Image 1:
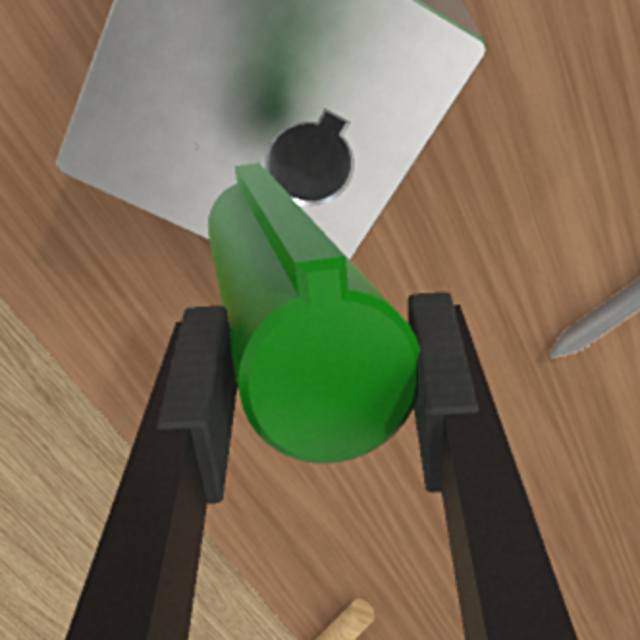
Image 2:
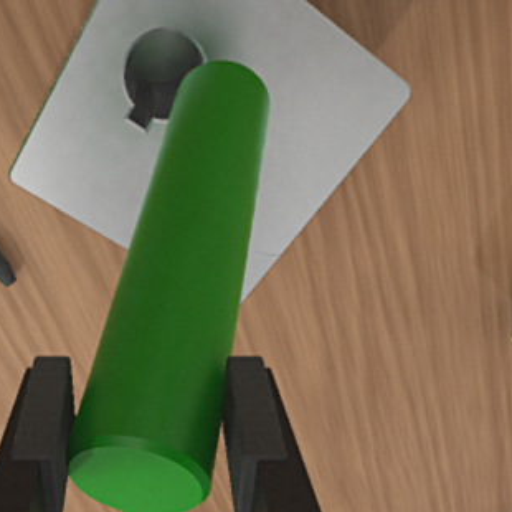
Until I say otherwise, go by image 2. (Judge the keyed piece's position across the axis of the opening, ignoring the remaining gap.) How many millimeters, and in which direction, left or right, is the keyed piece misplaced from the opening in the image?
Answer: 14 mm, right

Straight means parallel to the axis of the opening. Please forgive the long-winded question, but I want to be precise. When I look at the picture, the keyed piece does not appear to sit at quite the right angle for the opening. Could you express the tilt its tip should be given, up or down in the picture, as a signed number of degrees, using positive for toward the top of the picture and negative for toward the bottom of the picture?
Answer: -17°

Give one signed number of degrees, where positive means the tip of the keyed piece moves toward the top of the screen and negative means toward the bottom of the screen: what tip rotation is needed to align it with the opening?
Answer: -17

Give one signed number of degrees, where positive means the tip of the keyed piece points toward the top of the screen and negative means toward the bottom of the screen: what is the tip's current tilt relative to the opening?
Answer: 17

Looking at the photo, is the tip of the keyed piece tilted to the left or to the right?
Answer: To the right.

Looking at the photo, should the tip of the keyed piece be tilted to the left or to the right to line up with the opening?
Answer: To the left.

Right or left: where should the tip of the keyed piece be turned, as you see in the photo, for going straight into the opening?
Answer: left

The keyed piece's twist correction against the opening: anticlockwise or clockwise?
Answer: The twist correction is clockwise.

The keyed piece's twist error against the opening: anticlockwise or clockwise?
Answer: The twist error is anticlockwise.
